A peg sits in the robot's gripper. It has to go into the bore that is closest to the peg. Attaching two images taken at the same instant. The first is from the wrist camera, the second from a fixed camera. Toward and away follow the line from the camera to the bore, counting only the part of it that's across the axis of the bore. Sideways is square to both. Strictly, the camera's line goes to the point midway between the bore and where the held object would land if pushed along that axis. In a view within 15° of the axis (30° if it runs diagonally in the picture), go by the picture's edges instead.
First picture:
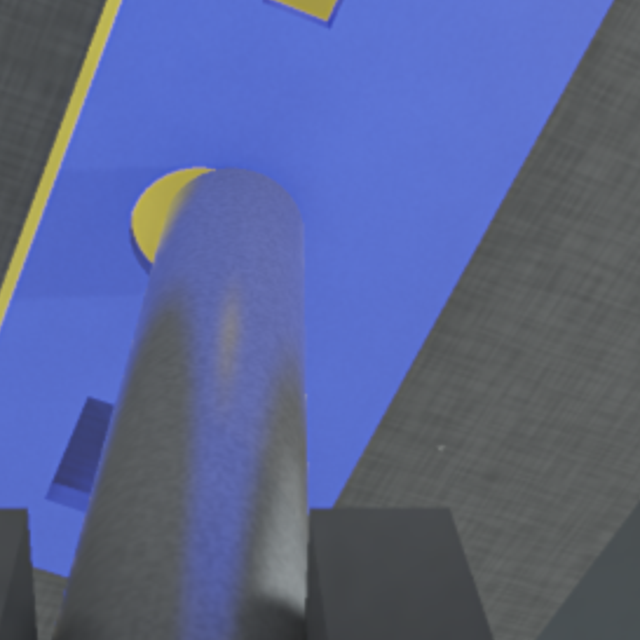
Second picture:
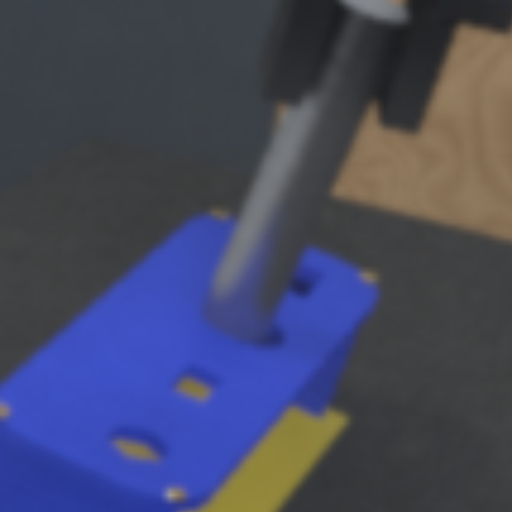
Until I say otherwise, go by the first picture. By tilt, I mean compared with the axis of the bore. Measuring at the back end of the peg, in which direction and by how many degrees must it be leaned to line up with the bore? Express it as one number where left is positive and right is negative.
-4°

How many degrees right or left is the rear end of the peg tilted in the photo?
4° left.

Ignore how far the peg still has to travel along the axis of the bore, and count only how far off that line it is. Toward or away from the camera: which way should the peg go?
Away from the camera

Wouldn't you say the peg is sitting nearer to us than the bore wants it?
Yes

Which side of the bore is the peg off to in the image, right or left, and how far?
Right, 4.6 mm

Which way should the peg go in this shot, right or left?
It should go left.

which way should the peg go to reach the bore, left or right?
left
